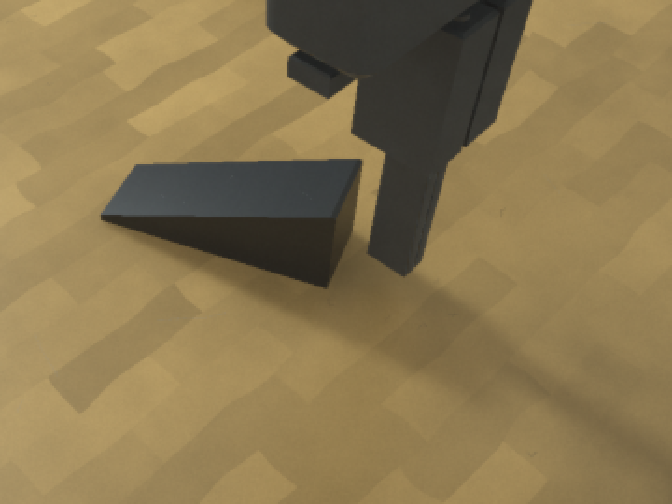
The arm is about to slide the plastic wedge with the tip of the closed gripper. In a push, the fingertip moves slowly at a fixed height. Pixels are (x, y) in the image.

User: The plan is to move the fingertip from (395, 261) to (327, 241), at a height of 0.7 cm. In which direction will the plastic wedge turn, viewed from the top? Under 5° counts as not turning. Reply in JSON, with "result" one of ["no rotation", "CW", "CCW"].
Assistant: {"result": "no rotation"}
